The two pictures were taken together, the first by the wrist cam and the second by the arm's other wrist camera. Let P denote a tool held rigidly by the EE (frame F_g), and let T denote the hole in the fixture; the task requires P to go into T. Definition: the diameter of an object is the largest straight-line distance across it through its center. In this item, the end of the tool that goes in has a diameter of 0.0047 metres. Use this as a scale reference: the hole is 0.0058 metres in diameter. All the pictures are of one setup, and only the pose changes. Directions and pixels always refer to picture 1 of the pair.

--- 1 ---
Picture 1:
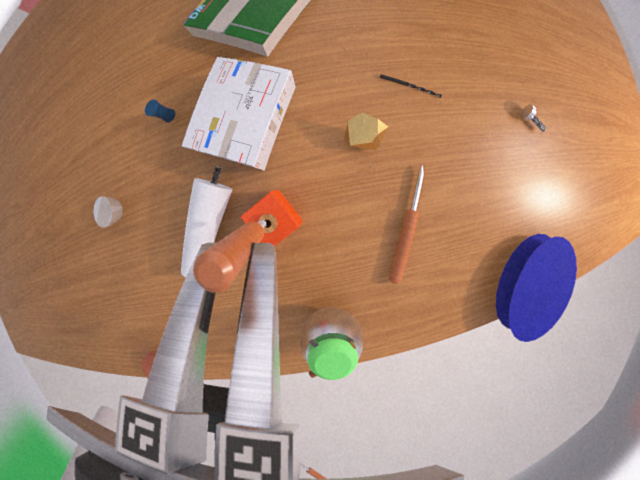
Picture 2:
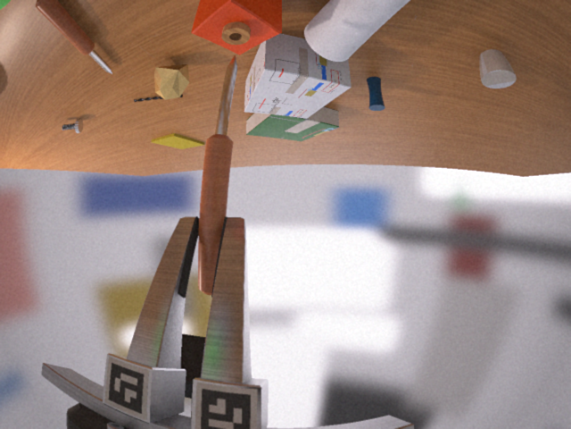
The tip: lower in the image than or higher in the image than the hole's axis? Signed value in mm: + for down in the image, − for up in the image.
-2.2
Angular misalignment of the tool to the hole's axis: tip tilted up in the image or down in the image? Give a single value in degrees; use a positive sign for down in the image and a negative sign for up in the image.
0.1

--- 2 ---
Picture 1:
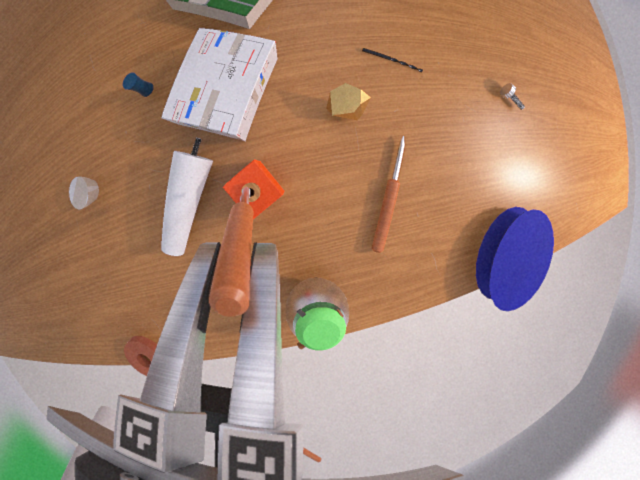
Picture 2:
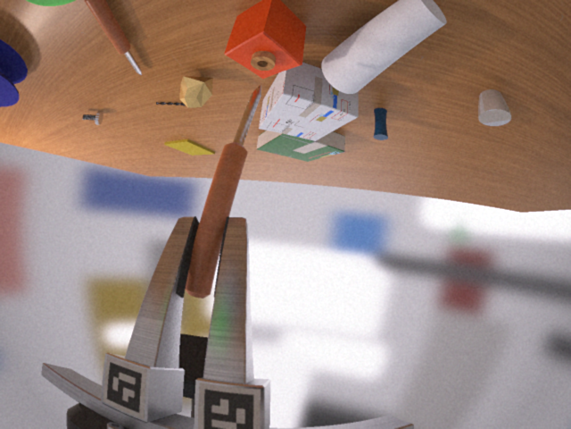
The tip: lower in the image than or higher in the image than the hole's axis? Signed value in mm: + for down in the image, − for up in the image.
-4.2
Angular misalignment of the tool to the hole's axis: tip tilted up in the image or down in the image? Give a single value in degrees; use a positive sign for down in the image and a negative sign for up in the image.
-13.4
